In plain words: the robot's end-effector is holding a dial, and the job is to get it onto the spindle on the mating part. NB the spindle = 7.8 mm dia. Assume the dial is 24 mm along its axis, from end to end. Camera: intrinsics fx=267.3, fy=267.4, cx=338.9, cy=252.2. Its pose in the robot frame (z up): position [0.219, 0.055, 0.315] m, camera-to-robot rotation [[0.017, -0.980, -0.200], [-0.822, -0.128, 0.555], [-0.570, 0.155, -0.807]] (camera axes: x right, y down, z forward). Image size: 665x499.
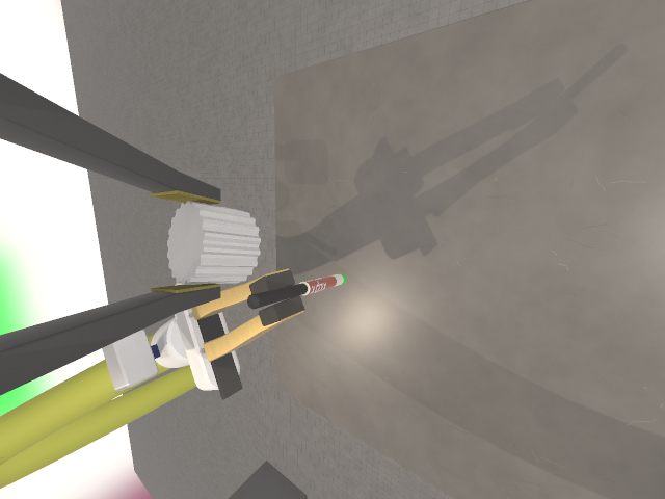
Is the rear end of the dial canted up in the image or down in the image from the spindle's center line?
Up
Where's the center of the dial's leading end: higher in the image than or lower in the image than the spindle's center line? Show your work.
Leading end at (238, 246), spindle at (252, 301)
Gap along the axis ≈ 15.3 mm
Pushed straight on, it lands at (259, 247)
Its miss has a component of 53.2 px up in the image
Scale that way ≈ 1.93 px/mm
Offset = 53.2 / 1.93 = 27.6 mm
Answer: Higher
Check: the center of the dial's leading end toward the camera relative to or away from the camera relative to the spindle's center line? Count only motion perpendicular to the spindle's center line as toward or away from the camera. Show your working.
Leading end at (238, 246), spindle at (252, 301)
Gap along the axis ≈ 15.3 mm
Pushed straight on, it lands at (259, 247)
Its miss has a component of 12.7 px toward the camera
Scale that way ≈ 1.59 px/mm
Offset = 12.7 / 1.59 = 8.0 mm
Answer: Toward
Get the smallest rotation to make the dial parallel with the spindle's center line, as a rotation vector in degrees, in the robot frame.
[17, -1, -3]
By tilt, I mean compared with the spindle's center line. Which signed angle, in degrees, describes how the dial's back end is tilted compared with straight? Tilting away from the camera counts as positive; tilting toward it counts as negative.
+17°
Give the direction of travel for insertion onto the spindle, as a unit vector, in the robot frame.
[-0.18, 0.23, -0.95]
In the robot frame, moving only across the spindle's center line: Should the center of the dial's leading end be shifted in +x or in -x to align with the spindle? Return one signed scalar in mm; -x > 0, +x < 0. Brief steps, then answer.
Move down in the image ≈ 27.5 mm, along [-0.96, -0.25, 0.12]
Move away from the camera ≈ 8.0 mm, along [-0.21, 0.94, 0.27]
x: 27.5 × -0.96 + 8.0 × -0.21 = -28.1 mm
Answer: 28.1
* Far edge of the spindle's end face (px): (247, 302)
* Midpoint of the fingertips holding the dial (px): (209, 243)
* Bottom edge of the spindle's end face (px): (253, 308)
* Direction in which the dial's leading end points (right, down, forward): [0.61, 0.06, 0.79]
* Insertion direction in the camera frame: [0.35, 0.00, 0.94]
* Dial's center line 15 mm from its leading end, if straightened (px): (213, 245)
